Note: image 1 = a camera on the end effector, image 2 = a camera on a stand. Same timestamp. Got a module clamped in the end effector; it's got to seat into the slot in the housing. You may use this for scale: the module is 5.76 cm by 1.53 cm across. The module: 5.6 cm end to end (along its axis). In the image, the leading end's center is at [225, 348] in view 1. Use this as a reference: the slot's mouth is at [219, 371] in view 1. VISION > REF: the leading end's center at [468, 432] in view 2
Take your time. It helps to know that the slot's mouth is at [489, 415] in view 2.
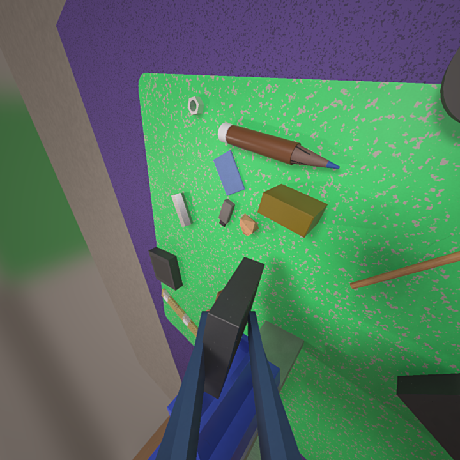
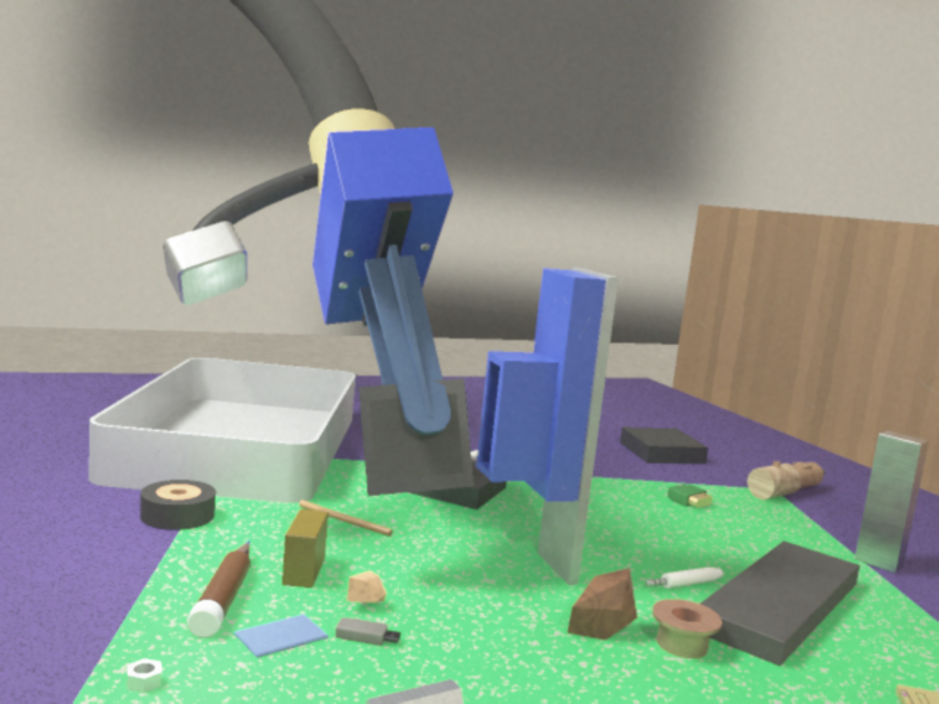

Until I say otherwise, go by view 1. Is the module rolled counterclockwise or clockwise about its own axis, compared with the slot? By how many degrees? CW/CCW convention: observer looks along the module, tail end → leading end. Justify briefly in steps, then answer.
Across its leading end, its midline runs from [215, 343] to [235, 354]
Matched to the slot, that would run from [217, 341] to [233, 356]
So it's rolled about 18° counterclockwise
Answer: Counterclockwise, 18°
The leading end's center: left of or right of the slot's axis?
Right
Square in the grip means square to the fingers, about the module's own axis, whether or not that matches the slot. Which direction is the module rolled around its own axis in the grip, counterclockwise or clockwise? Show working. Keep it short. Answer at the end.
Across its leading end, its midline runs from [215, 343] to [235, 354]
Square in the fingers, that would run from [214, 347] to [236, 350]
So it's rolled about 21° clockwise
Answer: Clockwise
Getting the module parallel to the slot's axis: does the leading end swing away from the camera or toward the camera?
Toward
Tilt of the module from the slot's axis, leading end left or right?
Left
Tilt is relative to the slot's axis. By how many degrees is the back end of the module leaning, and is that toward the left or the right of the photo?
16°, toward the right.
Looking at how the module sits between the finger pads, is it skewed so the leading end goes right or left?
Left
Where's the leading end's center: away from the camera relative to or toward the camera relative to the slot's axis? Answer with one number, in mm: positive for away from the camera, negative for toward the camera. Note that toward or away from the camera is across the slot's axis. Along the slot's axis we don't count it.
+6.3
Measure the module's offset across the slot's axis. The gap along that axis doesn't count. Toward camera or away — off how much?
6.3 mm away from the camera.
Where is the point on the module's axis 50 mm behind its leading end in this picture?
[239, 292]
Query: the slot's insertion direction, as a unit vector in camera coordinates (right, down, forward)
[0.10, 0.92, 0.39]
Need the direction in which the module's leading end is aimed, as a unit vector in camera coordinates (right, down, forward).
[-0.18, 0.90, 0.40]
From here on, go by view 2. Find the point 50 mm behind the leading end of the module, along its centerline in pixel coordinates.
[375, 440]
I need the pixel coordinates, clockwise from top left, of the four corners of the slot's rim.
[489, 360], [500, 366], [488, 471], [478, 462]
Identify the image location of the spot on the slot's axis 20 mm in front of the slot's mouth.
[454, 415]
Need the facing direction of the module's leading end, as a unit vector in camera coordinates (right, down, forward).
[0.99, -0.08, 0.09]
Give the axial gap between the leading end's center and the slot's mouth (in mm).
11.6 mm
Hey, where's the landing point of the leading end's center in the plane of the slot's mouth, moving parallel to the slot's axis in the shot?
[488, 432]
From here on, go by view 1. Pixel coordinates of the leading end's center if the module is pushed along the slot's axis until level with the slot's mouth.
[226, 360]
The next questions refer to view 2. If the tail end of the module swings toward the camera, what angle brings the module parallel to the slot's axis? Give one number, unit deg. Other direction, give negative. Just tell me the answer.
+15
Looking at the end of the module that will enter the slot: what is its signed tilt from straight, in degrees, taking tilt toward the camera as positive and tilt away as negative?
15°
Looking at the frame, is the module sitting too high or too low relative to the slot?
Too low
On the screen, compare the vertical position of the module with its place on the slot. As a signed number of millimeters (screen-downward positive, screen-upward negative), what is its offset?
+9.0 mm
